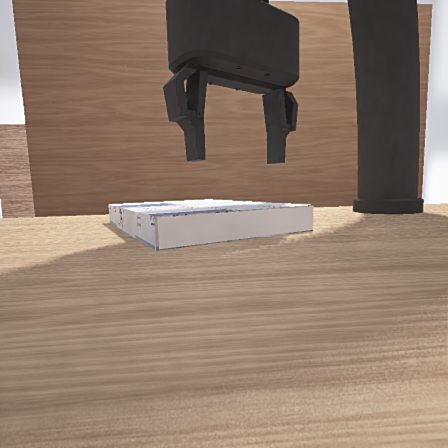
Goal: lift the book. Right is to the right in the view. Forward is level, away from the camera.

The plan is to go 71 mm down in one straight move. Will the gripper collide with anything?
Yes.
